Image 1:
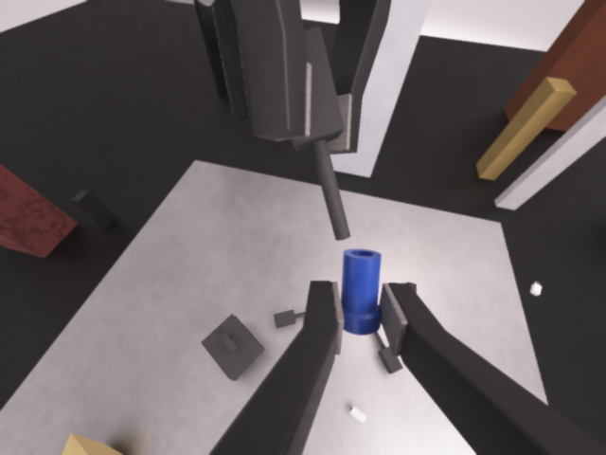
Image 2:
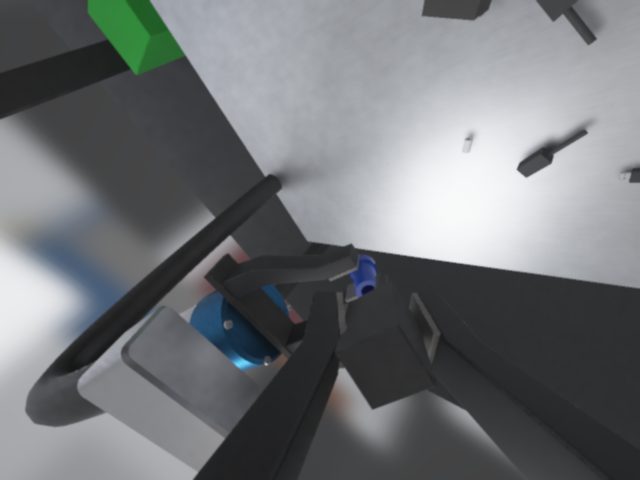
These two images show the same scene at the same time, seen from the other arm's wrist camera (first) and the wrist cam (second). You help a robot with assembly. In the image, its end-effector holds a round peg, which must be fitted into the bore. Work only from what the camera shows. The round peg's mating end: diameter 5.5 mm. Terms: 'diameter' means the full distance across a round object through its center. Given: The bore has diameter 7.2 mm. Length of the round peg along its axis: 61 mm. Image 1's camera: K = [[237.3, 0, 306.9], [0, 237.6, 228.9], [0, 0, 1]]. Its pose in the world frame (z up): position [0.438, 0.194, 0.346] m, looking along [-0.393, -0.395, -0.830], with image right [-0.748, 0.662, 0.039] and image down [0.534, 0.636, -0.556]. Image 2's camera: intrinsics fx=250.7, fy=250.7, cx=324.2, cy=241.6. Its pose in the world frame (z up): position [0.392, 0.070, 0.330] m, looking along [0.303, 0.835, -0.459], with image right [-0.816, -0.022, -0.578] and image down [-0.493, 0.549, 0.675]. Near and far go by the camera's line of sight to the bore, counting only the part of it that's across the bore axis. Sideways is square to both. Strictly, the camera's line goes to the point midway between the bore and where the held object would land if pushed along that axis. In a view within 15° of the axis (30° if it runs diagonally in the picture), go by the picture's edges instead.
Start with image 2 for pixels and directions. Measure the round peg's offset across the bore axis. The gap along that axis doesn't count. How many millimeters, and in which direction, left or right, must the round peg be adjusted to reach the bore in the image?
7.3 mm, left
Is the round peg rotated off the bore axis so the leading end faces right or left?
Right
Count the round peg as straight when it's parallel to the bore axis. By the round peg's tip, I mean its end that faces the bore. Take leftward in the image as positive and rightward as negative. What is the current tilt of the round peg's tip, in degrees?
-7°
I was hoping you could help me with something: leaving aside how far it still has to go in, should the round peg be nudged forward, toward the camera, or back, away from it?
back
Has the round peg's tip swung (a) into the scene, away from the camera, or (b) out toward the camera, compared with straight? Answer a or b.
a
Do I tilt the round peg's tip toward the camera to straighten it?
Yes.
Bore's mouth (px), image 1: (362, 253)
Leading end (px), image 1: (343, 237)
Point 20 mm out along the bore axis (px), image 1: (366, 189)
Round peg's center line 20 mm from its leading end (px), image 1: (328, 182)
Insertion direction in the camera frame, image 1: [-0.03, 0.99, 0.17]
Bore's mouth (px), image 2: (368, 291)
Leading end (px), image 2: (381, 278)
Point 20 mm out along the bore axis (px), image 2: (377, 320)
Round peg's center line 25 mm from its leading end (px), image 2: (382, 301)
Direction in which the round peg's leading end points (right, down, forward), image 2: [0.21, -0.18, 0.96]
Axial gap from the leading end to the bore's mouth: 3.1 mm
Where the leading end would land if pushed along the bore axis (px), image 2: (379, 274)
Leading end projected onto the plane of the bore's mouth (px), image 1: (342, 246)
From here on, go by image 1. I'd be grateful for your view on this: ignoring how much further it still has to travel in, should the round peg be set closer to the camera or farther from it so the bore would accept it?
closer
